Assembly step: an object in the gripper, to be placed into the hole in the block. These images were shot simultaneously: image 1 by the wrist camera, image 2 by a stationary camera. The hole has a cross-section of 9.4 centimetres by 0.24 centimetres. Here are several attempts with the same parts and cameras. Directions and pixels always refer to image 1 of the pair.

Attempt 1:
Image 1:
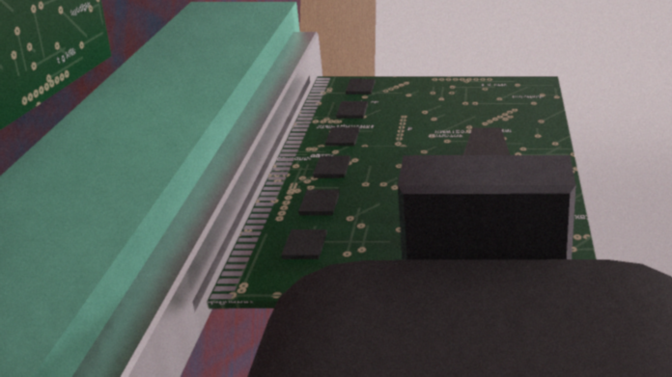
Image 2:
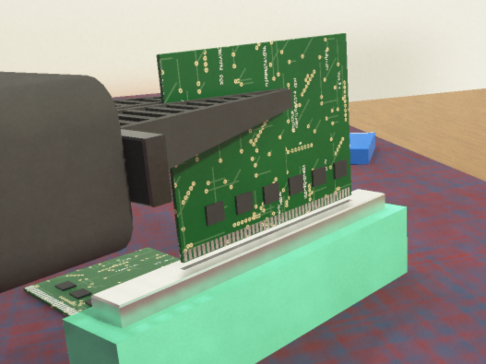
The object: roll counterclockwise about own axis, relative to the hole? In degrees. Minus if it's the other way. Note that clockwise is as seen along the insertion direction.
0
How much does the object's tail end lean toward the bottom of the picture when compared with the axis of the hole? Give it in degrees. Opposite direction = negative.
0
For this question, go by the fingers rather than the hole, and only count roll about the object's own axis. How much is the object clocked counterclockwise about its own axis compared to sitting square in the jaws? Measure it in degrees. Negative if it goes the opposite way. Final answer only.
0
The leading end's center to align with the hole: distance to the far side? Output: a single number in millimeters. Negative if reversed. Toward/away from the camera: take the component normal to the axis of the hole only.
+0.1
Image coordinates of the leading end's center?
[275, 164]
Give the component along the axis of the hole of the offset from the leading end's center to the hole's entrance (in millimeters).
2.1

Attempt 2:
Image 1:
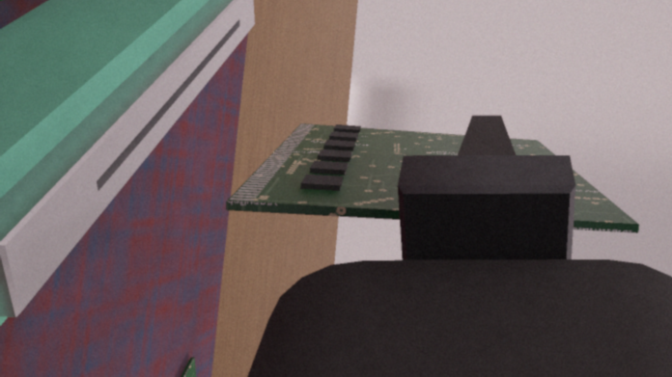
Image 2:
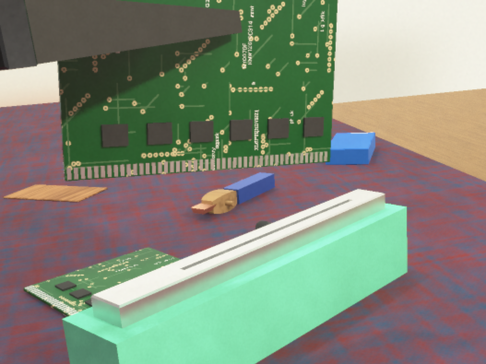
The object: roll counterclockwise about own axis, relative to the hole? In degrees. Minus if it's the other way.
-21
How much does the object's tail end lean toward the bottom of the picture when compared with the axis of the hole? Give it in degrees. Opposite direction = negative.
0
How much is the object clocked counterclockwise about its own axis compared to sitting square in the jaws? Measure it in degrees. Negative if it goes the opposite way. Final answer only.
-20
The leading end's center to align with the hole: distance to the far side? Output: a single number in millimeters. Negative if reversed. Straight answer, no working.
+27.0
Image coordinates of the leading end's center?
[273, 154]
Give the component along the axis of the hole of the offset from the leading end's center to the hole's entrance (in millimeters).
30.0

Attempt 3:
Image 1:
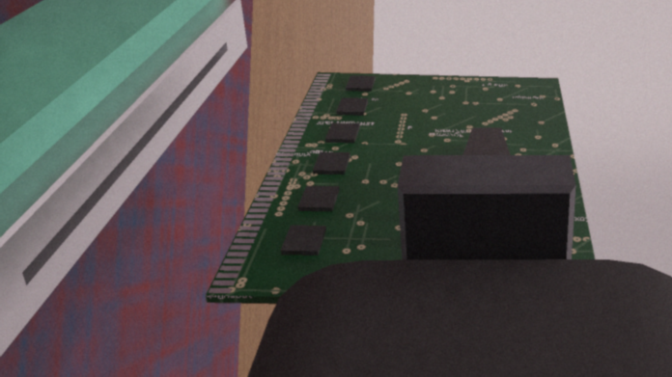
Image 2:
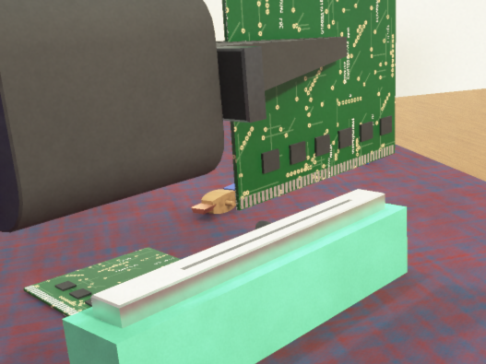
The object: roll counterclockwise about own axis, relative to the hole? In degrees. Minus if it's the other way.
+1
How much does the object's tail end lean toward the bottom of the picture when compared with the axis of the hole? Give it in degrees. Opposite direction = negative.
+1
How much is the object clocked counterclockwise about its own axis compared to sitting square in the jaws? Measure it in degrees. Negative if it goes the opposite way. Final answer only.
0
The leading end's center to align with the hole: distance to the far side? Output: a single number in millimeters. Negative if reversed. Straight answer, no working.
-18.3
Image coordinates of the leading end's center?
[275, 159]
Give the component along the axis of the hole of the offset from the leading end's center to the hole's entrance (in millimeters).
19.0

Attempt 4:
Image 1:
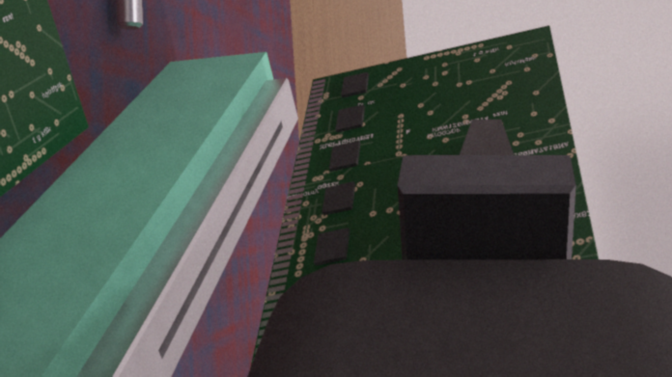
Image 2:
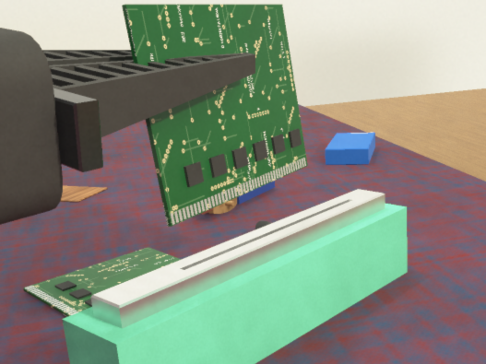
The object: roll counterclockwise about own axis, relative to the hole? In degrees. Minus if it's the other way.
+13
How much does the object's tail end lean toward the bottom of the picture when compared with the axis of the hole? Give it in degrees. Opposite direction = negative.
-6
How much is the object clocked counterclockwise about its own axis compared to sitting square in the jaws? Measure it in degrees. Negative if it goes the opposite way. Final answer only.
+13
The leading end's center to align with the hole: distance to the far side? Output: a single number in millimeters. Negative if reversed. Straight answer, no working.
+9.8
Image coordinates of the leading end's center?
[287, 203]
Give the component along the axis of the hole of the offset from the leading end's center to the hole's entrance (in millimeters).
16.2
